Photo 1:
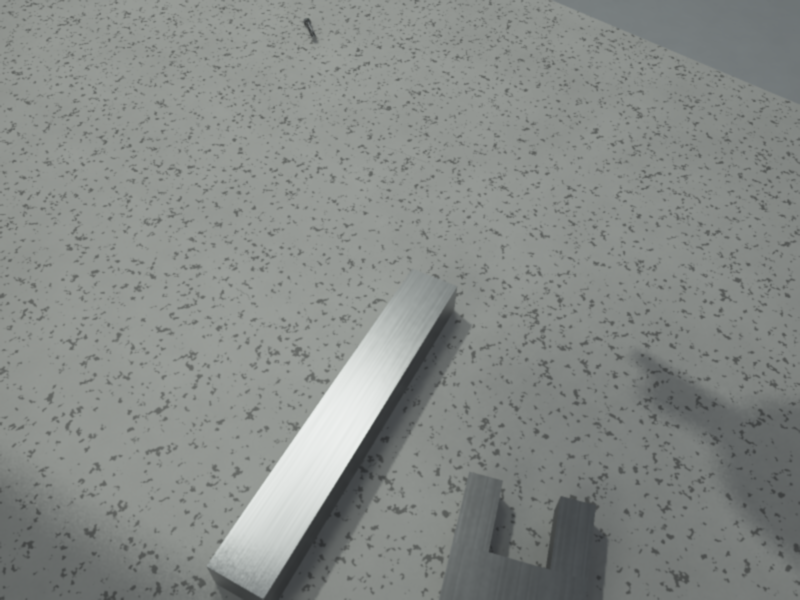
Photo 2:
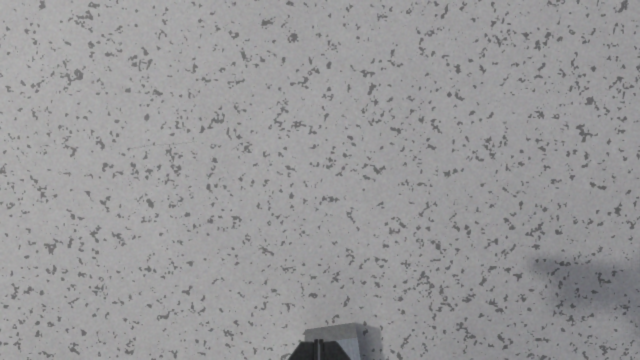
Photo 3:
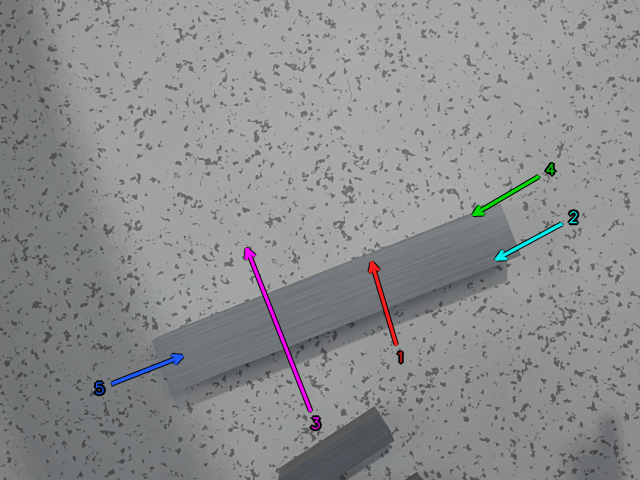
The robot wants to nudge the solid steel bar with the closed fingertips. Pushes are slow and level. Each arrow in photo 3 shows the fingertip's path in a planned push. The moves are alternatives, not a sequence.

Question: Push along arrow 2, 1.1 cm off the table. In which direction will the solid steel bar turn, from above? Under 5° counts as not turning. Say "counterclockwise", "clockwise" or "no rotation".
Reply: no rotation

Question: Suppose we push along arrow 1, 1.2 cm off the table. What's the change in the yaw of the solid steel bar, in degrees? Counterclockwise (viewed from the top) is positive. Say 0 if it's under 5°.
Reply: 18
